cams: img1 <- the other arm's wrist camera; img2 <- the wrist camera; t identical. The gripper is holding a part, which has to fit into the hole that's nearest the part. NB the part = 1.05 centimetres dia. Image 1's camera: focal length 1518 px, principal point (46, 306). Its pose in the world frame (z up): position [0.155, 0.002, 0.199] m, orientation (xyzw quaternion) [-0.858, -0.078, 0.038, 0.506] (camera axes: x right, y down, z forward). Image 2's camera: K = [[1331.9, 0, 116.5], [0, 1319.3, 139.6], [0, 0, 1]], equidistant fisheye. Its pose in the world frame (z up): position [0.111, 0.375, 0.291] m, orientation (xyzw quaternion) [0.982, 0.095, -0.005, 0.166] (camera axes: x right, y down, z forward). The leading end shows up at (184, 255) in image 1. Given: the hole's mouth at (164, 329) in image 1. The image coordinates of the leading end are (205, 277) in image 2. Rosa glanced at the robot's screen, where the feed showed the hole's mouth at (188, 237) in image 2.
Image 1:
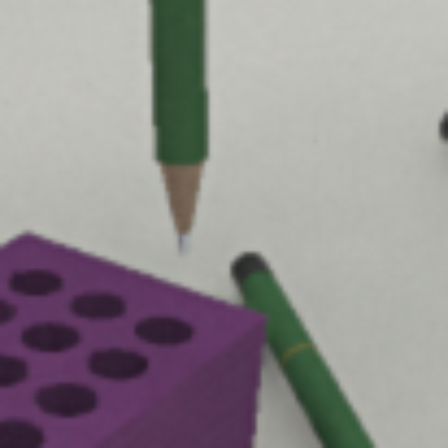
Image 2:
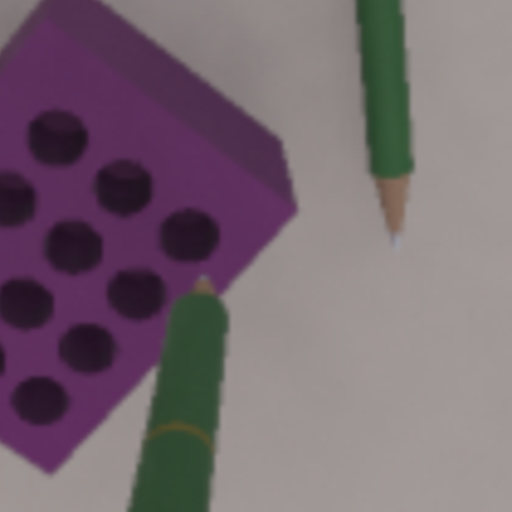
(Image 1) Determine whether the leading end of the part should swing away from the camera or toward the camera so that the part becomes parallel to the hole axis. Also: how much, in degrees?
3° away
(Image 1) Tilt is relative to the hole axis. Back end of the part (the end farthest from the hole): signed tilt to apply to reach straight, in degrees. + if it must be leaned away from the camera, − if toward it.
-3°
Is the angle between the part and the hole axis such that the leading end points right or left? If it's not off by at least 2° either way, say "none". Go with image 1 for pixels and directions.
right
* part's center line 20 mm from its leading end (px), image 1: (181, 160)
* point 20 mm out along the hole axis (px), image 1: (169, 242)
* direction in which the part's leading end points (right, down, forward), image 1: [0.06, 0.90, 0.42]
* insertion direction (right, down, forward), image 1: [-0.01, 0.87, 0.48]
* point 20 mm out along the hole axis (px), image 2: (189, 278)
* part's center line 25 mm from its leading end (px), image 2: (197, 328)
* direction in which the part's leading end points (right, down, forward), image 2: [0.12, -0.26, 0.96]
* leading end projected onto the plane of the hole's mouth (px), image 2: (203, 240)
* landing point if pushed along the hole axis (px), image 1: (179, 331)
